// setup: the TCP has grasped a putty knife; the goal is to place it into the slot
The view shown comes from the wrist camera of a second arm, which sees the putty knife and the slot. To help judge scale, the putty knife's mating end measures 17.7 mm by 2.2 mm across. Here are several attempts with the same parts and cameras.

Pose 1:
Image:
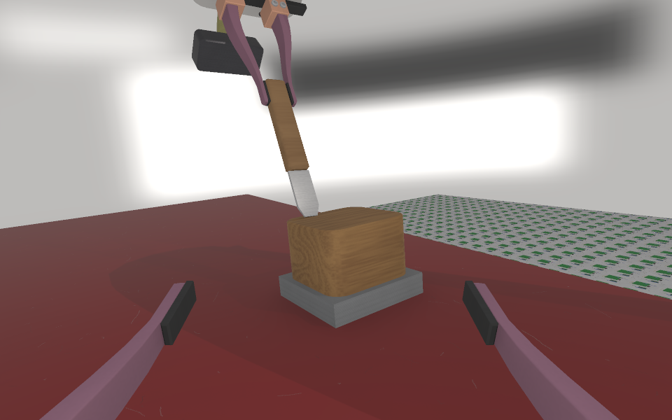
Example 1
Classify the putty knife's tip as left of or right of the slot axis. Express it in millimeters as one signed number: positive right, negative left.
6
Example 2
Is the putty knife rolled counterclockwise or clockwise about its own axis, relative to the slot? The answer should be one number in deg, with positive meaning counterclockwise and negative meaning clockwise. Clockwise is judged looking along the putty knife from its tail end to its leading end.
0.0
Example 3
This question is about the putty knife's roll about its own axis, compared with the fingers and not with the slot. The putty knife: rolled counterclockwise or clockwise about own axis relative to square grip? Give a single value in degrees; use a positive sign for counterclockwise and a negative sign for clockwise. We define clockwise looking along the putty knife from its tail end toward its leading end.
0.0
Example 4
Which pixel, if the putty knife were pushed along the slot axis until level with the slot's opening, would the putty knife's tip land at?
[311, 217]
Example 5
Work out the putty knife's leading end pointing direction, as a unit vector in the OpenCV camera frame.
[0.28, 0.93, -0.26]
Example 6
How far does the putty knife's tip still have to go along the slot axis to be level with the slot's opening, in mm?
1 mm

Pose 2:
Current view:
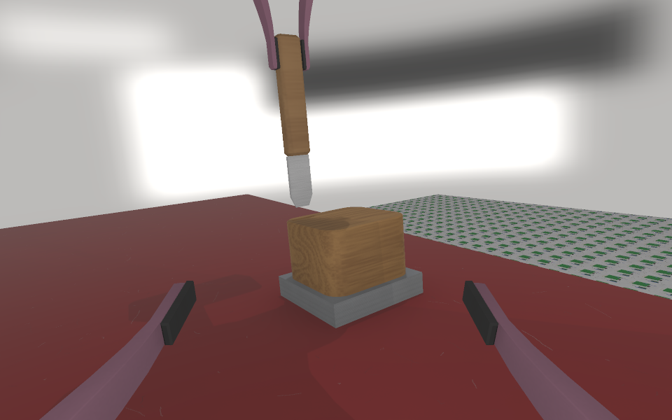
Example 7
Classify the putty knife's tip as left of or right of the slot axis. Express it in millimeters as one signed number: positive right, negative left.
0
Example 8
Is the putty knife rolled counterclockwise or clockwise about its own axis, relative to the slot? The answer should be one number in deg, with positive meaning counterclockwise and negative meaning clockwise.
0.0
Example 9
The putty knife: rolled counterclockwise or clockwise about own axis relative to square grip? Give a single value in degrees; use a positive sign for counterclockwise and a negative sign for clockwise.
0.0
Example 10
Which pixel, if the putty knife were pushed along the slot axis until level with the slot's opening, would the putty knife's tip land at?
[303, 218]
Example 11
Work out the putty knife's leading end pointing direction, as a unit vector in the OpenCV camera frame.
[0.08, 0.98, 0.17]
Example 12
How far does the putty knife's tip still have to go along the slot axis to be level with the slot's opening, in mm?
9 mm

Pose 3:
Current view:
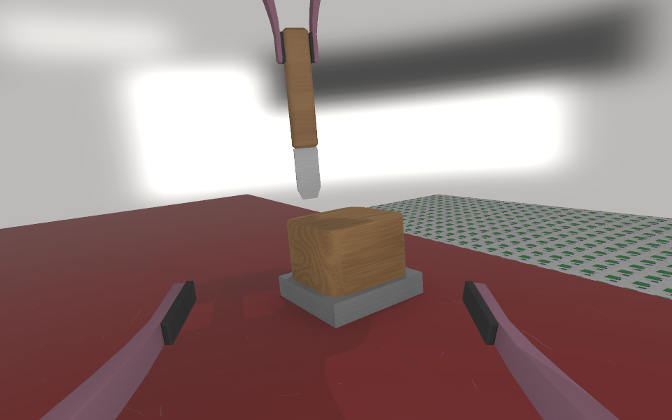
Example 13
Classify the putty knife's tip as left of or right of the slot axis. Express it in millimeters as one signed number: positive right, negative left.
6
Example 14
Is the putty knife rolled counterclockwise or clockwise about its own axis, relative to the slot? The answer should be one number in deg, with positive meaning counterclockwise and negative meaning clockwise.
-15.2
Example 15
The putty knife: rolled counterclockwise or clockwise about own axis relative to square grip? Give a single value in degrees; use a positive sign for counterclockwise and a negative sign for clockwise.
0.0
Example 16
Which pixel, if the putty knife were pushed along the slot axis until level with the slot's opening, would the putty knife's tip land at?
[311, 216]
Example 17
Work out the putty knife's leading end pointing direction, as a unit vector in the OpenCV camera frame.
[0.08, 0.98, 0.17]
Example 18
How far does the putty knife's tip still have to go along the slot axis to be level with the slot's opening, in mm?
14 mm

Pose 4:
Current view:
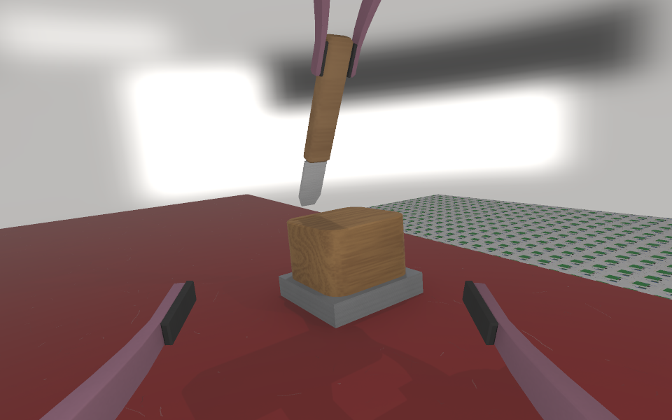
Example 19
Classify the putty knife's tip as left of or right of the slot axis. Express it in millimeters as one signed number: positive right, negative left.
4
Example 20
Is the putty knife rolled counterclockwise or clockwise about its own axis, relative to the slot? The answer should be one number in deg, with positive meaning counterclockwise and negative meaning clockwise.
-1.3
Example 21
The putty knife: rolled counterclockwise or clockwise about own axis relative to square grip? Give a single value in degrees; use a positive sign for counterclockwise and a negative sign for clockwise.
0.0
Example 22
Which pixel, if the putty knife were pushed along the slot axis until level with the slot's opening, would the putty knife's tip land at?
[309, 216]
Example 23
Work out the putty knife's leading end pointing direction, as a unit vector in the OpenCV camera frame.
[-0.18, 0.83, 0.53]
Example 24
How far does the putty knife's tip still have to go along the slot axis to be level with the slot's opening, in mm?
9 mm

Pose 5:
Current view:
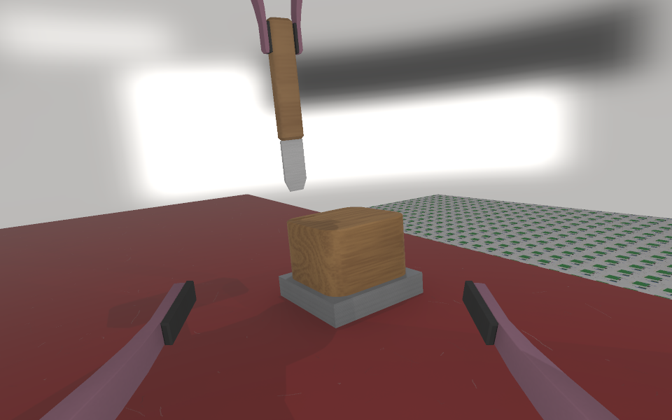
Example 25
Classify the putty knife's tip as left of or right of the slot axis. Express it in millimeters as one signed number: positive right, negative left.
-3
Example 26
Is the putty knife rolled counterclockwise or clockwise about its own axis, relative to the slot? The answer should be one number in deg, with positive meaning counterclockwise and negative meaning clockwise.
0.0
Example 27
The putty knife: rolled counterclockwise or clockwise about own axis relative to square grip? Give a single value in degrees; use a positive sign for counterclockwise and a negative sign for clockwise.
0.0
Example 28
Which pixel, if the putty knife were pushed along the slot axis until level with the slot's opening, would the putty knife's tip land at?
[299, 217]
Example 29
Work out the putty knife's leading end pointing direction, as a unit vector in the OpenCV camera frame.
[0.09, 0.97, 0.21]
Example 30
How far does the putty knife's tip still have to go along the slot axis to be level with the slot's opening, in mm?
20 mm
